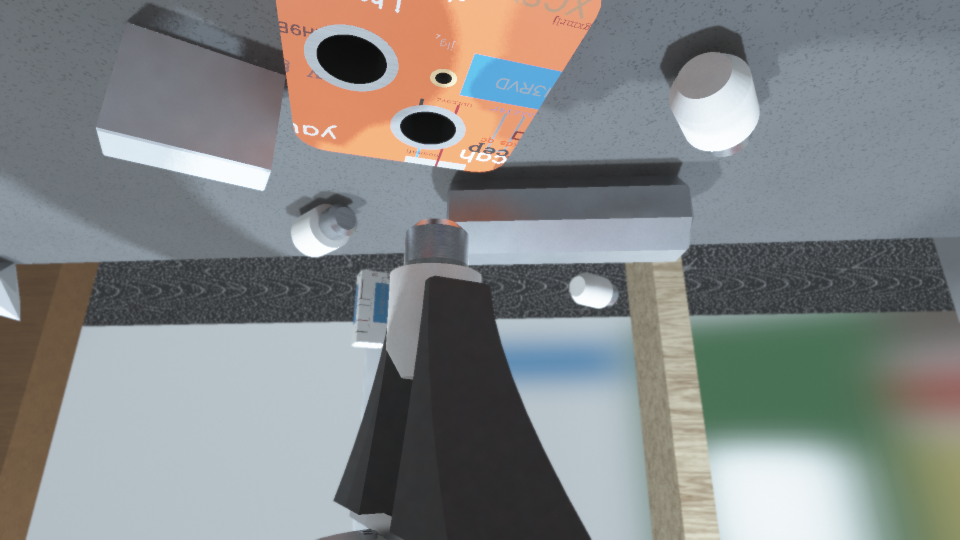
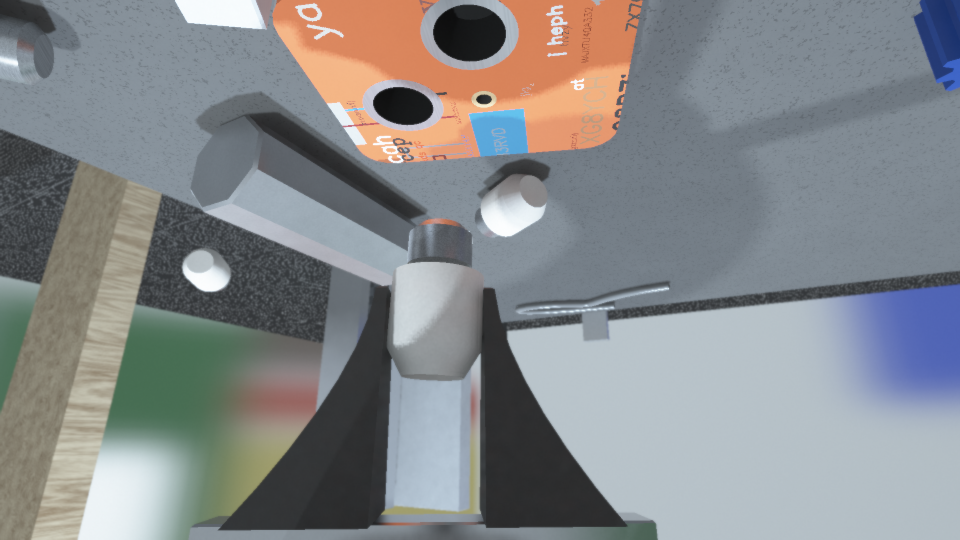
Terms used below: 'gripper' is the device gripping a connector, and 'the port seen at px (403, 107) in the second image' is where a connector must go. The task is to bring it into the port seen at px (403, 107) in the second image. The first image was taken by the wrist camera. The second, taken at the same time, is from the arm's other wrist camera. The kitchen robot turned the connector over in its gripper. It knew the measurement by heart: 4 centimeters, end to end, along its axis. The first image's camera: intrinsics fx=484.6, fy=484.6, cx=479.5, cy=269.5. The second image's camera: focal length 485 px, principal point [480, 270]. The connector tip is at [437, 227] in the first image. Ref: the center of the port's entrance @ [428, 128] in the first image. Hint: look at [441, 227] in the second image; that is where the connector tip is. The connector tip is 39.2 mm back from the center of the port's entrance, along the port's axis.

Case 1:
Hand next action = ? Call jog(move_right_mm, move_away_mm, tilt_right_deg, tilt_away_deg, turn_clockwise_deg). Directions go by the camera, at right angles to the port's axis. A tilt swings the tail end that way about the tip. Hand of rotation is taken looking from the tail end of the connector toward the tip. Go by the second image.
jog(-12.6, 2.0, 1, -1, 0)
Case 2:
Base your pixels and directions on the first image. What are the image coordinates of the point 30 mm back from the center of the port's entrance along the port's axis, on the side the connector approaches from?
[424, 214]
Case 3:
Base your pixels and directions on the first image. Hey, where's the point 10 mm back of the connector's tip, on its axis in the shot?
[436, 262]
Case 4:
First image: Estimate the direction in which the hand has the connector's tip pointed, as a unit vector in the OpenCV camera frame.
[0.00, -0.96, 0.29]
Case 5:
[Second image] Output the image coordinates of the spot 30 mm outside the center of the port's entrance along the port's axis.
[397, 197]
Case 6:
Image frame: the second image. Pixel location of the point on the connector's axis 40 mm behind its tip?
[432, 377]
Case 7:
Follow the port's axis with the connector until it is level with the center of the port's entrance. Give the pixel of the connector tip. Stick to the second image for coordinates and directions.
[446, 106]
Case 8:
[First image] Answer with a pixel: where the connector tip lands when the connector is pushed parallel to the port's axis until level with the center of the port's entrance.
[441, 105]
